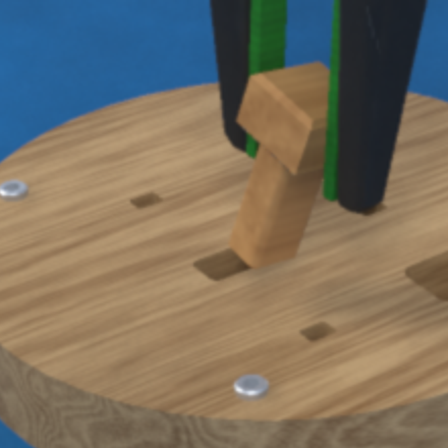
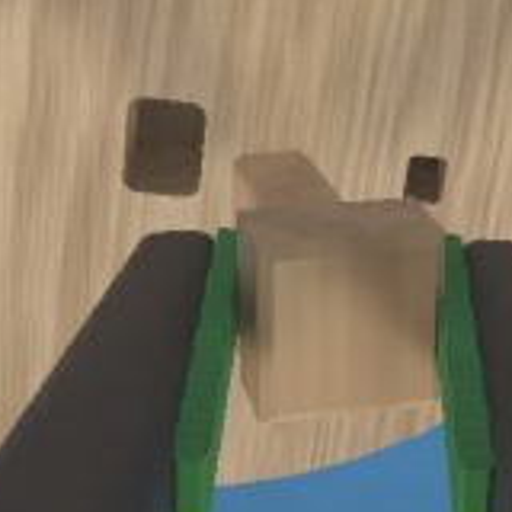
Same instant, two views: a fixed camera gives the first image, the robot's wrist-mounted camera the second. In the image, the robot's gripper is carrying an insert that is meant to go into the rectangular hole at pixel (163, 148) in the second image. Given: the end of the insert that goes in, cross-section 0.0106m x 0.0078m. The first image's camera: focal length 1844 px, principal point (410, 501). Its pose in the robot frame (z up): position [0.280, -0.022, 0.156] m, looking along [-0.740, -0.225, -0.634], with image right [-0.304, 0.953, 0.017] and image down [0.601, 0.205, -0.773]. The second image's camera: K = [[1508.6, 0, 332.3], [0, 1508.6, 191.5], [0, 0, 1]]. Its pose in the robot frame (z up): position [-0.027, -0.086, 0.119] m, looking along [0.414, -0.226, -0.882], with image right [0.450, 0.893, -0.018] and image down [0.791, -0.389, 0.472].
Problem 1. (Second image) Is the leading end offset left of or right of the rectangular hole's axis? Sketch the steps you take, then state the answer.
Leading end at (270, 202), rectangular hole at (163, 148)
Gap along the axis ≈ 8.0 mm
Pushed straight in, it lands at (274, 165)
Its miss has a component of 112.0 px right
Scale that way ≈ 9.87 px/mm
Offset = 112.0 / 9.87 = 11.3 mm
Answer: Right
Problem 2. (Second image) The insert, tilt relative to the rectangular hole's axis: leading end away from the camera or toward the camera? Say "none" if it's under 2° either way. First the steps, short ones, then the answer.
Leading end at (270, 202)
30 mm back along its center line: (346, 319)
If it were straight, that would be at (249, 382)
The difference has a component of 68.6 px toward the camera
At about 10.53 px/mm, that's 68.6 / 10.53 = 6.5 mm
Its tail end leans asin(6.5 / 30) = 13° that way, so its leading end points away from the camera
Answer: Away
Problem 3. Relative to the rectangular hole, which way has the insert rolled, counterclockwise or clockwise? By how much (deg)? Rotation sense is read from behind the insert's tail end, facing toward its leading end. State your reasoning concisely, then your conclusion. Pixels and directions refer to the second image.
Across its leading end, its midline runs from (237, 204) to (302, 200)
Matched to the rectangular hole, that would run from (237, 201) to (302, 203)
So it's rolled about 6° counterclockwise
Answer: Counterclockwise, 6°
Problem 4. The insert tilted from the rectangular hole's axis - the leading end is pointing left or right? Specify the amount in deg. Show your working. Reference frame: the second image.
Leading end at (270, 202)
30 mm back along its center line: (346, 319)
If it were straight, that would be at (249, 382)
The difference has a component of 82.1 px right
At about 12.58 px/mm, that's 82.1 / 12.58 = 6.5 mm
Its tail end leans asin(6.5 / 30) = 13° that way, so its leading end points left
Answer: Left, 13°
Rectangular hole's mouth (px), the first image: (227, 262)
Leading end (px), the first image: (261, 252)
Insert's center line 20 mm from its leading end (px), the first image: (294, 155)
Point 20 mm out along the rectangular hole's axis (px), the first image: (222, 161)
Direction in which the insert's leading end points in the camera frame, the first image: [-0.32, 0.69, 0.65]
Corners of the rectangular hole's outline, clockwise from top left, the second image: (127, 94), (207, 104), (198, 199), (121, 190)
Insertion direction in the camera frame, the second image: [0.02, -0.47, 0.88]
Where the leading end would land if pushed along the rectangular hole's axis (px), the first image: (262, 291)
